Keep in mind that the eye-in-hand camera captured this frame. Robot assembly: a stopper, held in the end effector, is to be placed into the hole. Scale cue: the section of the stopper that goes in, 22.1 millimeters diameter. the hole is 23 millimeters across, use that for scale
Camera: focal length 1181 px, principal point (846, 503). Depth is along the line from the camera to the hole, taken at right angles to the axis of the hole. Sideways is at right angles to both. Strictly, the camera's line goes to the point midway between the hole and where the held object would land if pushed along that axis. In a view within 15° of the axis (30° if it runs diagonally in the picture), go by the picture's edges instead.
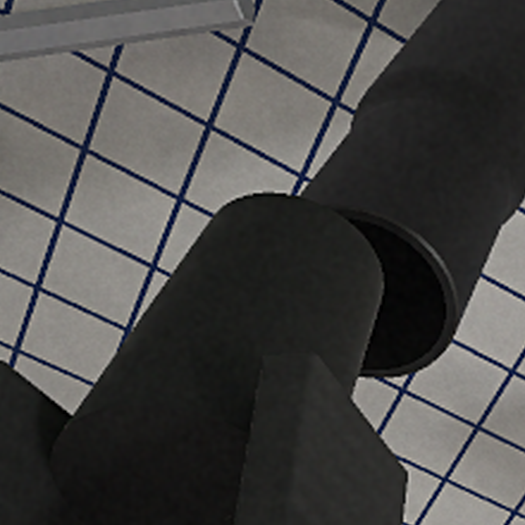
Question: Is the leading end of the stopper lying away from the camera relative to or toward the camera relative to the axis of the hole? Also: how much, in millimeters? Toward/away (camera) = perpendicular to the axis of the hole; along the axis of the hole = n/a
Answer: Toward, 7 mm

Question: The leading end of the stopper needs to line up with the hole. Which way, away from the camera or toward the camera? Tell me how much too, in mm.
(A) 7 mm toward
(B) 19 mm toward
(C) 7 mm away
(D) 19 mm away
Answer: C

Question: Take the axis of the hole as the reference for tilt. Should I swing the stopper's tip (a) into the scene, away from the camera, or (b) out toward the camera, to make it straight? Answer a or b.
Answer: a

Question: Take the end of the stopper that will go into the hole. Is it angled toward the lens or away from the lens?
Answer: Toward the lens

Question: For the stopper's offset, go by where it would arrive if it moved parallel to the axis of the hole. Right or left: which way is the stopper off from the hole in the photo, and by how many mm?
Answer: Left, 8 mm
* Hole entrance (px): (358, 297)
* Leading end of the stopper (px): (295, 267)
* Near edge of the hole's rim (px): (399, 236)
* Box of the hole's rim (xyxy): [268, 217, 445, 370]
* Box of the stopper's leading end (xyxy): [204, 192, 383, 335]
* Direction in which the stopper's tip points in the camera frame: [-0.05, -0.71, 0.70]
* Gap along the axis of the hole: 12 mm
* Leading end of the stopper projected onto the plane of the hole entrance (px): (326, 224)
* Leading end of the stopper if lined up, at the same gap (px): (331, 343)
